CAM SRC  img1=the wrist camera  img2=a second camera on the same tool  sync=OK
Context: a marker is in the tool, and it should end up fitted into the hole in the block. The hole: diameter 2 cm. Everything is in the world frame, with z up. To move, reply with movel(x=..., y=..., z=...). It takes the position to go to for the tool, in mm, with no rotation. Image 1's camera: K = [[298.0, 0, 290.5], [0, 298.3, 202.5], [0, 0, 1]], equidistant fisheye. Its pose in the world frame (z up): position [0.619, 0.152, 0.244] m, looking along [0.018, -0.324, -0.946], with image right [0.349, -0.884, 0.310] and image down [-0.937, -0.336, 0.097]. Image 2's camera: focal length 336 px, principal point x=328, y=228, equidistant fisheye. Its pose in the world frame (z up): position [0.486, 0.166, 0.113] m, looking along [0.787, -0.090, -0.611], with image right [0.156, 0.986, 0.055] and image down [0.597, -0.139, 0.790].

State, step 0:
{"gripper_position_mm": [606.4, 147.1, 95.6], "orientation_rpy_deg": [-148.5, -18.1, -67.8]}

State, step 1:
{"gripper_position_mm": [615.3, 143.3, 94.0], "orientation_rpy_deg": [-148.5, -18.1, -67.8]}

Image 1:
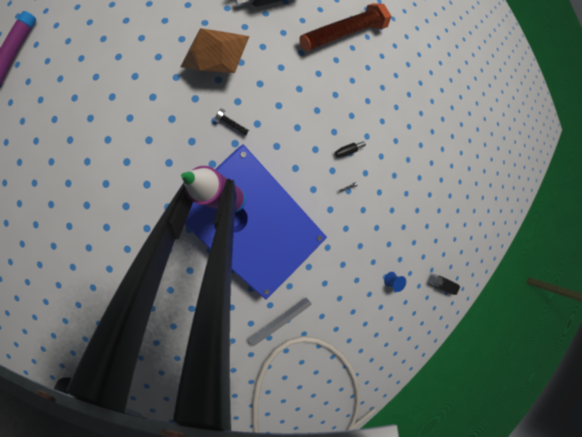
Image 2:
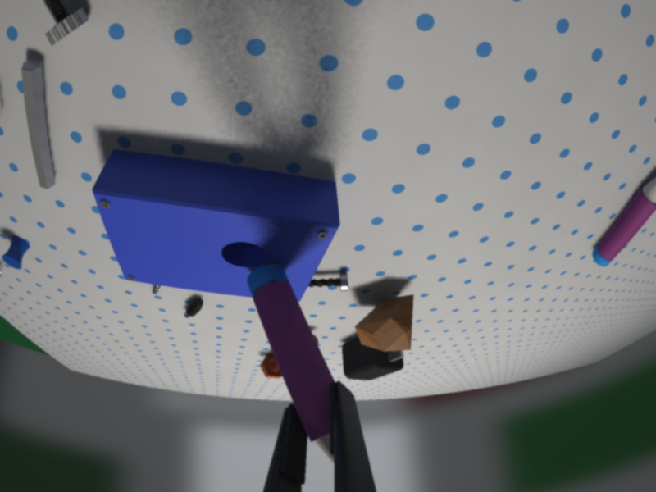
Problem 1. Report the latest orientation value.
[-148.5, -18.1, -67.8]
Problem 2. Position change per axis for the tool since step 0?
[8.9, -3.8, -1.6]
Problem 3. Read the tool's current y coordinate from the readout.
143.3
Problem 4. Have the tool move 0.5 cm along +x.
movel(x=620.3, y=143.3, z=94.0)
